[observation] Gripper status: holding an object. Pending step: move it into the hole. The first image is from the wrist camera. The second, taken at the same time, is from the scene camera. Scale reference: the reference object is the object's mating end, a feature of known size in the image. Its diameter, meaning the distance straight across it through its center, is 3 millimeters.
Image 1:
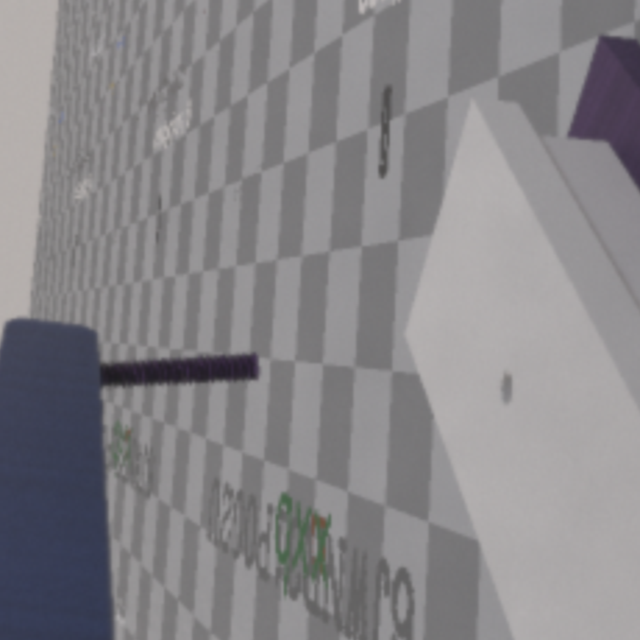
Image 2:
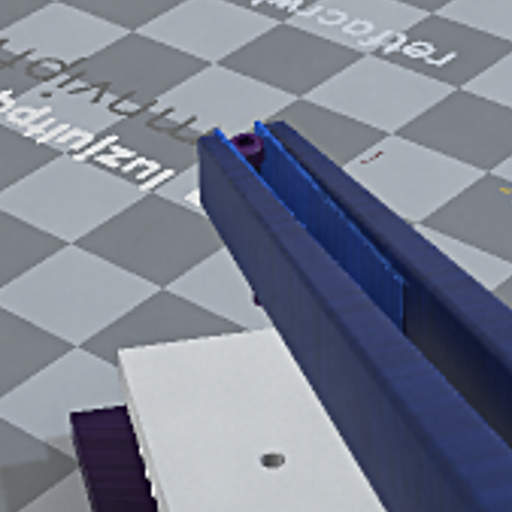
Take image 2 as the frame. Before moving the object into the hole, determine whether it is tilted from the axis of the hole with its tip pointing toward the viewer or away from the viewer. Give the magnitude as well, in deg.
4° away
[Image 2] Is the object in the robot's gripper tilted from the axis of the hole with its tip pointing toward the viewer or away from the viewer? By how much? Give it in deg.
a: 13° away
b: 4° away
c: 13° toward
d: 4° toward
b
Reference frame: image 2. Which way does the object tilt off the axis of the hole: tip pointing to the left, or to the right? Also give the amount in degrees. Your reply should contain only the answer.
6° right
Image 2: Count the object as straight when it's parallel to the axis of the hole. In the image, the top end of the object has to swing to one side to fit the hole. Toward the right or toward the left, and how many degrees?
Toward the right, 6°
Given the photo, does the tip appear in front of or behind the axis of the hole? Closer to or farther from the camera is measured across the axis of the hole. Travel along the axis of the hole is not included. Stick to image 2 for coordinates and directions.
Behind
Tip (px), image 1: [257, 366]
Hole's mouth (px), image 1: [505, 388]
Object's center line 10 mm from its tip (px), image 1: [159, 371]
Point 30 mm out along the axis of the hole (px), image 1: [221, 365]
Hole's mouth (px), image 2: [272, 459]
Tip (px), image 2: [264, 300]
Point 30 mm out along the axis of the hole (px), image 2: [276, 280]
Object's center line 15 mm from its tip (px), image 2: [252, 208]
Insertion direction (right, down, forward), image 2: [0.05, 0.75, 0.66]
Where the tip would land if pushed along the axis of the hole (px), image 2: [261, 452]
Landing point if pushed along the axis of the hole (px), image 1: [498, 385]
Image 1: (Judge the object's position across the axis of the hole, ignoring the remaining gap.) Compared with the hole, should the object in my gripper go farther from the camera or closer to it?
It should go closer to the camera.
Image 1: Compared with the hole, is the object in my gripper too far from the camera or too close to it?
It's too far from the camera.
